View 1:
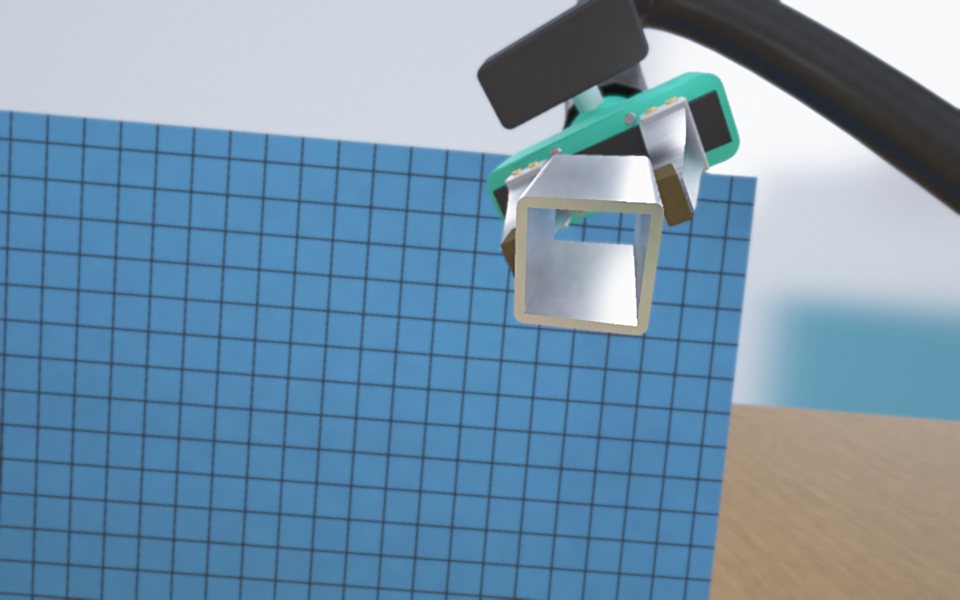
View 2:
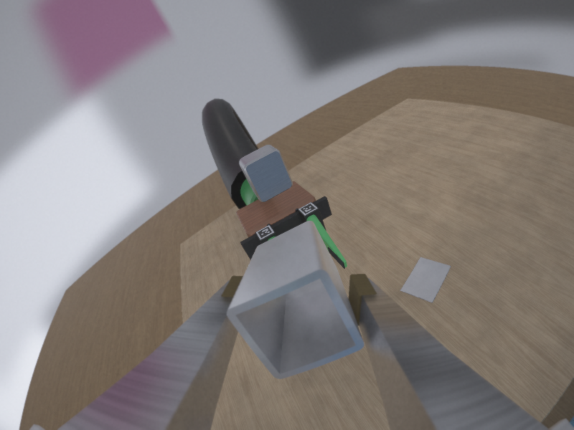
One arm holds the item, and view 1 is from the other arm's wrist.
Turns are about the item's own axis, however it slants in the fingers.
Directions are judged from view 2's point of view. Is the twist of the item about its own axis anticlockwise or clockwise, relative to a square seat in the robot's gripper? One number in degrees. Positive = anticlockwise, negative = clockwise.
26.2
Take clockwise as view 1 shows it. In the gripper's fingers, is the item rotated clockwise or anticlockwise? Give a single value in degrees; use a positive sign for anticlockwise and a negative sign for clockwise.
-26.2
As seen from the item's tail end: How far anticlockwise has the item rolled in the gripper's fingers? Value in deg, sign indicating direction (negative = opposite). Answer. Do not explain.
26.2
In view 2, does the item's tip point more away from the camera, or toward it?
Away
